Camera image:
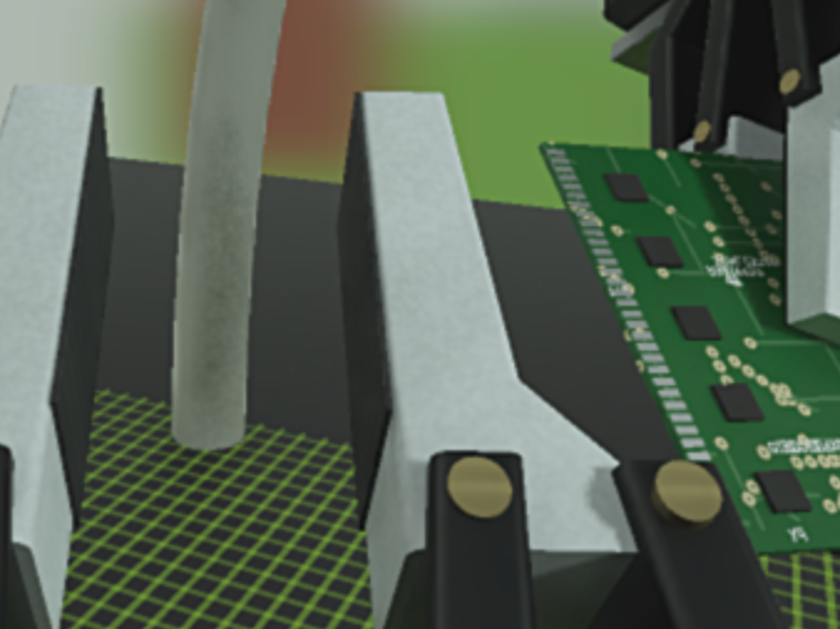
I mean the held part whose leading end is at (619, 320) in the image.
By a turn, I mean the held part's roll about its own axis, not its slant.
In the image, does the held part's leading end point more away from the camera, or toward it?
toward

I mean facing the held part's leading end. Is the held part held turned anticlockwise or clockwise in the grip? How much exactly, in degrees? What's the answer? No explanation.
anticlockwise, 19°

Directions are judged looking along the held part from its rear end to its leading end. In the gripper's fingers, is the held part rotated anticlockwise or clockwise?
clockwise

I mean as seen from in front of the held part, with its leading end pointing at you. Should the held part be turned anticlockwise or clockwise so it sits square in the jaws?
clockwise
